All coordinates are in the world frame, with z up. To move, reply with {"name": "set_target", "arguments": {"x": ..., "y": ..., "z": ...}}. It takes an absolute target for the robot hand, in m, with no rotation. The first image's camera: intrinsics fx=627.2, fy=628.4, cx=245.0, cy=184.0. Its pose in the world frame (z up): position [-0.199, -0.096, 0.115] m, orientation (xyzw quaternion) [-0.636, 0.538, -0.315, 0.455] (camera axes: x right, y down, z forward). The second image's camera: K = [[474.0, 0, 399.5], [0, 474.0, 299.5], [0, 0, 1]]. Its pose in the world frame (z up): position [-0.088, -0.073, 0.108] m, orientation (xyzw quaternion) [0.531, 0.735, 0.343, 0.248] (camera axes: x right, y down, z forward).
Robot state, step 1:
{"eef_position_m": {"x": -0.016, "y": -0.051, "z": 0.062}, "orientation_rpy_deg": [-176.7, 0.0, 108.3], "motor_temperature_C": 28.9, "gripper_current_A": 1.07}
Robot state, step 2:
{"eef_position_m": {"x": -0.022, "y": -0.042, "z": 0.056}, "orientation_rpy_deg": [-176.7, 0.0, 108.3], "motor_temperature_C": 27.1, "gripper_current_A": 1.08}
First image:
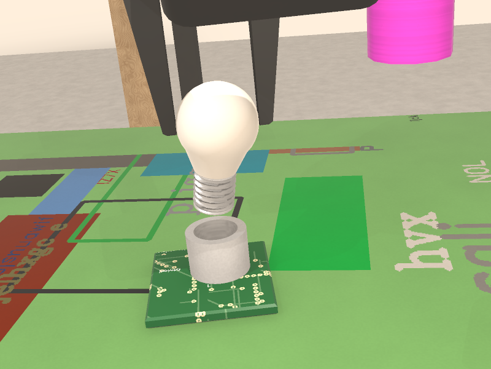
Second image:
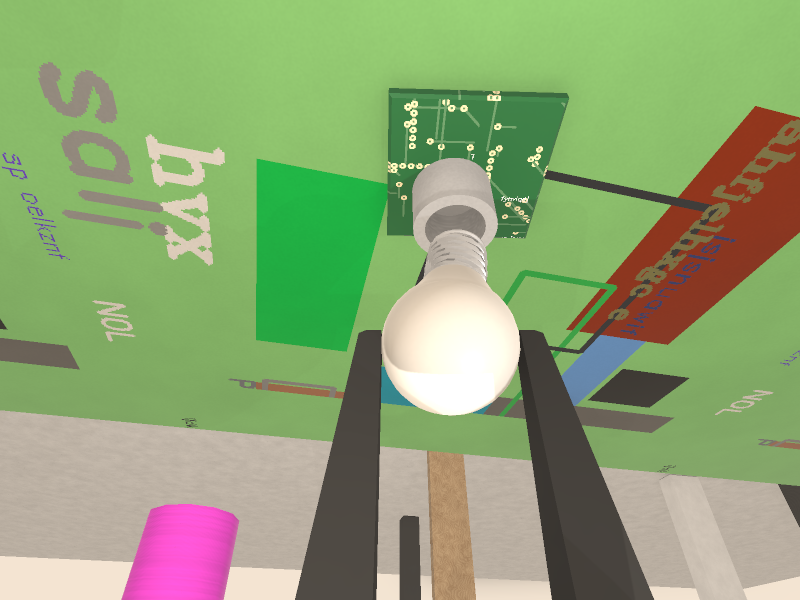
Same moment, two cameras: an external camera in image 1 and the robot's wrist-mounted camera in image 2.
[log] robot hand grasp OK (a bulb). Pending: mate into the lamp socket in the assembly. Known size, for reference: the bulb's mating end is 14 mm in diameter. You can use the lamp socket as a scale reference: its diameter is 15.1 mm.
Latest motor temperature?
27.1 C
